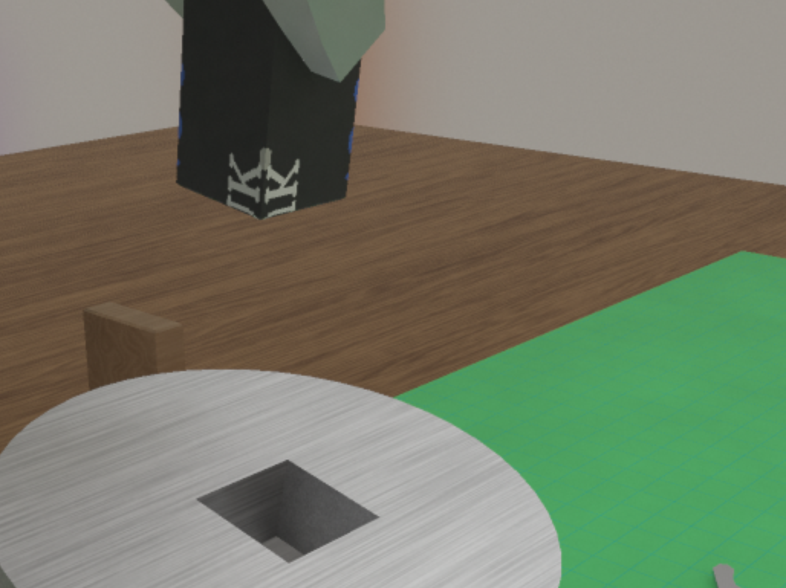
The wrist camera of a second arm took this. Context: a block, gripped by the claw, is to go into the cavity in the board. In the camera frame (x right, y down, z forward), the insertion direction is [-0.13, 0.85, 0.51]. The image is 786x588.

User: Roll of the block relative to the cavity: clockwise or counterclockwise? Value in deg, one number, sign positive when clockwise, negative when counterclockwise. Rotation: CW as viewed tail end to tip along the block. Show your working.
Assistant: Across its tip, its midline runs from [222, 177] to [302, 209]
Matched to the cavity, that would run from [222, 177] to [302, 209]
So it's rolled about 0°
So: 0
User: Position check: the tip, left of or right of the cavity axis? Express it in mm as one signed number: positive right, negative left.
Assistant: -11.1
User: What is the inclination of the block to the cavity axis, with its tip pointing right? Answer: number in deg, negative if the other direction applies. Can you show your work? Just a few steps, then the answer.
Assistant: Tip at [261, 192]
20 mm back along its center line: [270, 71]
If it were straight, that would be at [275, 72]
The difference has a component of 5.1 px left
At about 6.32 px/mm, that's 5.1 / 6.32 = 0.8 mm
Its tail end leans asin(0.8 / 20) = 2° that way, so its tip points right
So: 2
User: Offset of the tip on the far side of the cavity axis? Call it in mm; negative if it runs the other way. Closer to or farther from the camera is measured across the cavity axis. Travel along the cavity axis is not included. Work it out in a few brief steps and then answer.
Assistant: Tip at [261, 192], cavity at [288, 508]
Gap along the axis ≈ 39.3 mm
Pushed straight in, it lands at [237, 398]
Its miss has a component of 102.0 px farther from the camera
Scale that way ≈ 3.02 px/mm
Offset = 102.0 / 3.02 = 33.8 mm
So: 33.8
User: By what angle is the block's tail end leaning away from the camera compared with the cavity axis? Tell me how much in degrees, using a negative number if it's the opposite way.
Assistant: 1
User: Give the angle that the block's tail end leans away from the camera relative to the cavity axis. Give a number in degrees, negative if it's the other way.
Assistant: 1
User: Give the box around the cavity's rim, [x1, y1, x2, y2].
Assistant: [195, 459, 380, 563]
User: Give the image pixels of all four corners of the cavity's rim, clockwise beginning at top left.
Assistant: [195, 499], [287, 459], [380, 517], [288, 563]
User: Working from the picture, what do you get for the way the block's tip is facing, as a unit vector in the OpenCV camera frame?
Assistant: [-0.09, 0.87, 0.49]
